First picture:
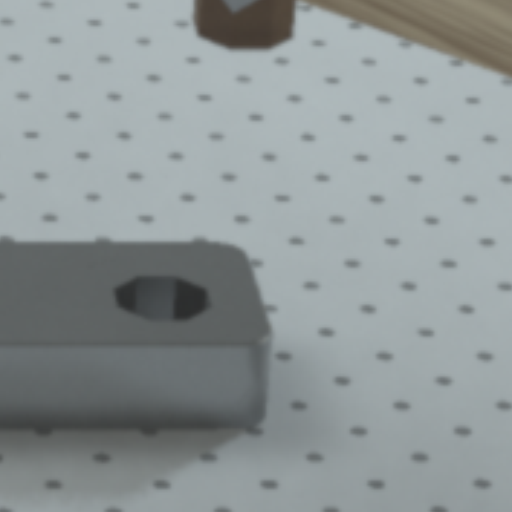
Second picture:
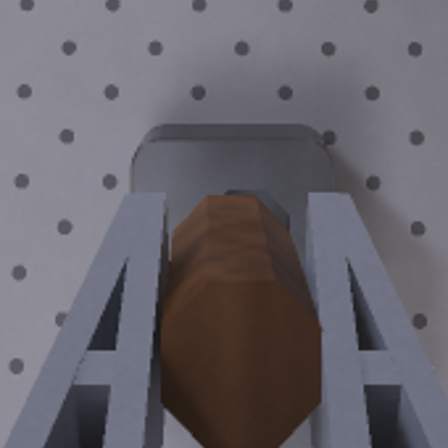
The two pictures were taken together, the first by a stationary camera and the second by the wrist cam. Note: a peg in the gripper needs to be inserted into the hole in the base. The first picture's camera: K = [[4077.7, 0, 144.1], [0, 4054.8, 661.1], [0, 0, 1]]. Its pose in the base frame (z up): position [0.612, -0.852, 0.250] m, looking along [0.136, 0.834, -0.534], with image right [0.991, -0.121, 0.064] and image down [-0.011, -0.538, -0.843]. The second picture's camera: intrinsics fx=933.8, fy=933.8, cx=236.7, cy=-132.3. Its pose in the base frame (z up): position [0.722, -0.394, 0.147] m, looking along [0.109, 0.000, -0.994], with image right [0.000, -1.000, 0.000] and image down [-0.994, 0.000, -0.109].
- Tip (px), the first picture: (242, 28)
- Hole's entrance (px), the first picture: (162, 298)
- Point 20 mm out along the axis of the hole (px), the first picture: (173, 155)
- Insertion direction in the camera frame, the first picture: [-0.06, 0.84, 0.53]
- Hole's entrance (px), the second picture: (246, 234)
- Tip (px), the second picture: (231, 255)
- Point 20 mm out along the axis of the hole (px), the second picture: (248, 281)
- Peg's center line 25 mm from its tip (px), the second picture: (241, 355)
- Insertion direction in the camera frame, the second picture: [0.00, 0.11, 0.99]
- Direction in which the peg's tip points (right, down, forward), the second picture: [-0.04, 0.11, 0.99]
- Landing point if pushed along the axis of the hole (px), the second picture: (232, 176)
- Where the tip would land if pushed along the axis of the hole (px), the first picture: (220, 291)

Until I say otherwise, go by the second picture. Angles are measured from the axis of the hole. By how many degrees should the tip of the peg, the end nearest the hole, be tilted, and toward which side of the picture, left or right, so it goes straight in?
2.1° to the right

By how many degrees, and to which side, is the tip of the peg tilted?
2.1° to the left

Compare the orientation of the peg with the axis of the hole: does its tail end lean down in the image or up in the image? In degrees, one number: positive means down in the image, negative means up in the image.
-0.2

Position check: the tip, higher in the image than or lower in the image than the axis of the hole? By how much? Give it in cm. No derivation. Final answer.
Higher, 0.8 cm

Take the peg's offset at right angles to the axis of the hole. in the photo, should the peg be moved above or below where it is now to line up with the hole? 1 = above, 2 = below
2

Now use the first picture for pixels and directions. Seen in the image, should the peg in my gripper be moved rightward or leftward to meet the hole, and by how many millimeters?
Leftward, 7 mm

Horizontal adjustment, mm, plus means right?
-7 mm
